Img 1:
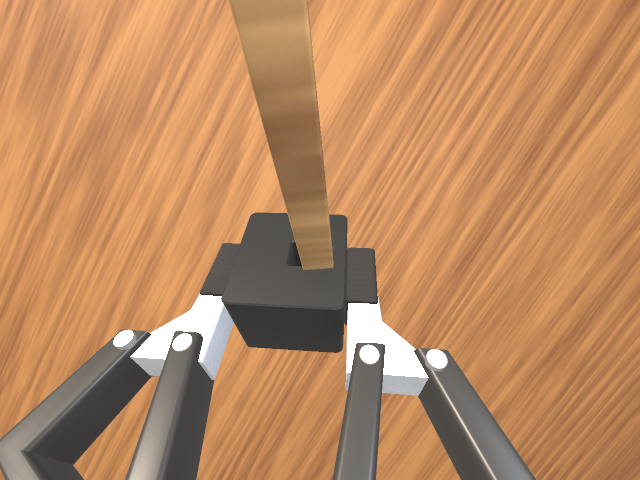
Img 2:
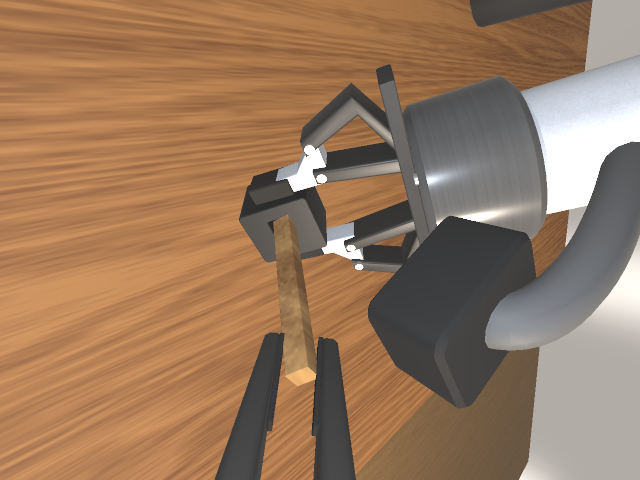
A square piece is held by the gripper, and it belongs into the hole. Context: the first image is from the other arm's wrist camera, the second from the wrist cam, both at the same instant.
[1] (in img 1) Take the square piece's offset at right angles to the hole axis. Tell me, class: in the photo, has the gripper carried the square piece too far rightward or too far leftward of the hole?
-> It has carried it too far rightward.
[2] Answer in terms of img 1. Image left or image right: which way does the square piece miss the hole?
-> Image right
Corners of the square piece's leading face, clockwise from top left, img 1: (302, 244), (331, 242), (333, 267), (302, 270)
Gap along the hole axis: 5 mm
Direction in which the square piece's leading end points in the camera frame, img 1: [0.08, 0.57, 0.82]
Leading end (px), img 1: (317, 255)
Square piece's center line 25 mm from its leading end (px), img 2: (288, 260)
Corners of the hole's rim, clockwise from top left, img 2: (267, 222), (284, 217), (292, 231), (275, 236)
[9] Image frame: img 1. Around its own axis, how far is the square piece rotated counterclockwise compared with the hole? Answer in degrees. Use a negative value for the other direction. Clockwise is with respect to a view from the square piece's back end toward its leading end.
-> 6.5
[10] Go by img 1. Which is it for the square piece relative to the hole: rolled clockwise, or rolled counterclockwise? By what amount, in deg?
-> 6.5 degrees counterclockwise
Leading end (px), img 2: (284, 223)
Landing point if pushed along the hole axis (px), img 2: (285, 217)
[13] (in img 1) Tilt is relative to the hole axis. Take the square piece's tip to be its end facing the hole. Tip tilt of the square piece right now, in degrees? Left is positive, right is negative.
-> -3.5°
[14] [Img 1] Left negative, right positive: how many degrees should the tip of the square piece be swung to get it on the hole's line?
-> -3.5°
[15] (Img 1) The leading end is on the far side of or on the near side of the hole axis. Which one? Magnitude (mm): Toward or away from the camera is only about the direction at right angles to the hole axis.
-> 5 mm to the near side
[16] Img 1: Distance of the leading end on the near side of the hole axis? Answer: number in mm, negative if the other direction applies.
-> 5
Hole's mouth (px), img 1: (305, 252)
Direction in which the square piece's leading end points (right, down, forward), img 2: [-0.12, -0.64, 0.76]
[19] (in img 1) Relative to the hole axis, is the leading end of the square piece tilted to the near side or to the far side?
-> Far side
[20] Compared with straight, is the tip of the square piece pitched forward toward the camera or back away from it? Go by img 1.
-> The tip is pitched back away from the camera.
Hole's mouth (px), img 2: (280, 227)
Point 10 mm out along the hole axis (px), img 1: (302, 229)
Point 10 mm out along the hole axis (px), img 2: (278, 240)
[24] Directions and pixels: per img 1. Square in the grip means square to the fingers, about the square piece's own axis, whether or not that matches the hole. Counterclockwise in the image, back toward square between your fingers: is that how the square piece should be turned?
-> No
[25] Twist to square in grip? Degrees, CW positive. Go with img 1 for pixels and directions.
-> +32.1°
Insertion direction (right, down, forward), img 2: [0.01, -0.66, 0.75]
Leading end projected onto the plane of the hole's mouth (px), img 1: (318, 266)
